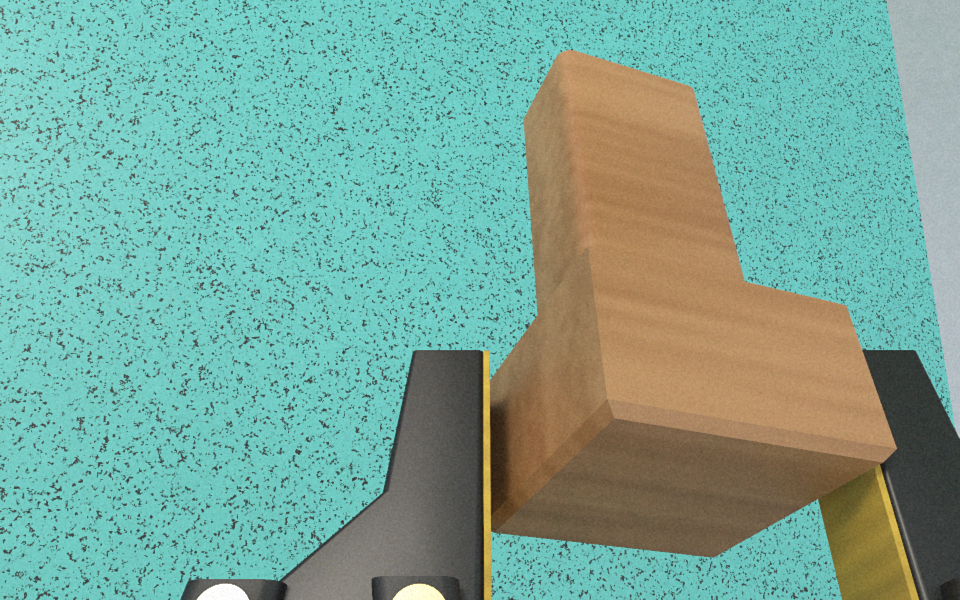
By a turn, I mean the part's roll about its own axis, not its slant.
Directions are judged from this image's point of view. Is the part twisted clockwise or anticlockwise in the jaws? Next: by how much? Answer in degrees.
Clockwise, 20 degrees

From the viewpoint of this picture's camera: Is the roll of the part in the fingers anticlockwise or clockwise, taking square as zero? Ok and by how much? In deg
Clockwise, 20 degrees
